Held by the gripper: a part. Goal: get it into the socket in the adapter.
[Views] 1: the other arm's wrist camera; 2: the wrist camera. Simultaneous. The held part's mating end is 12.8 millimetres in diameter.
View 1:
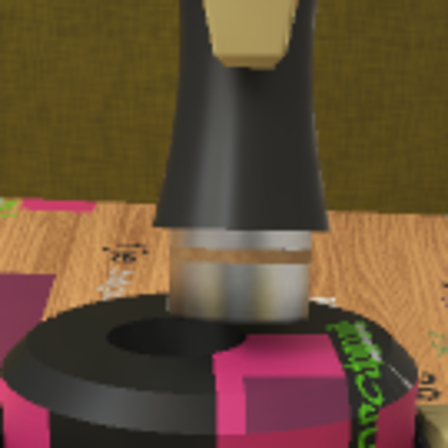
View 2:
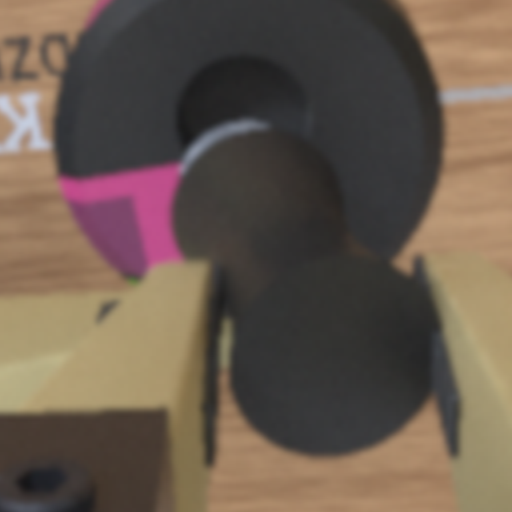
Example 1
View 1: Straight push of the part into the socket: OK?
Not yet. Swing the part's tail end 11° nearer to the camera, pivoting on its tip. Shift the part 6 mm to the left and 1 mm further from the camera. Then push it straight in.
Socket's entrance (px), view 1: x=176, y=335
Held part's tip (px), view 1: x=238, y=318
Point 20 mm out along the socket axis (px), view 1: x=176, y=111
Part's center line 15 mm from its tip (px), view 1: x=243, y=148
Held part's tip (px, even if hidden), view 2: x=242, y=184
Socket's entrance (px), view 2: x=243, y=121
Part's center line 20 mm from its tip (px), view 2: x=284, y=261
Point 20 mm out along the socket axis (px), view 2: x=241, y=193
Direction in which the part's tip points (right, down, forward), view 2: [-0.20, -0.38, 0.90]
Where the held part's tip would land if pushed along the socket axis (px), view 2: x=242, y=178
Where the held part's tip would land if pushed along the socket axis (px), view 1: x=237, y=339
